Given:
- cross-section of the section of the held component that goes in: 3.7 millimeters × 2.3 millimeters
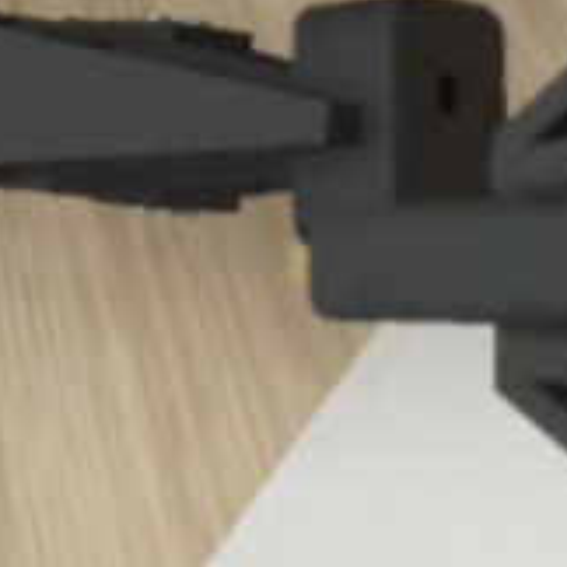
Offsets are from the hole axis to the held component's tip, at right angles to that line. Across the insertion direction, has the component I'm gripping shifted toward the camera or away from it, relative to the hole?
It has shifted toward the camera.
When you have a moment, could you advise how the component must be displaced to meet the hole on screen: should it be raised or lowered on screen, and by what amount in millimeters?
Raised, 17.1 mm
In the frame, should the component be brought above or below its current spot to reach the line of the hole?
Above
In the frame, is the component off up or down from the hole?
down
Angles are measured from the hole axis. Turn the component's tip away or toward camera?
toward
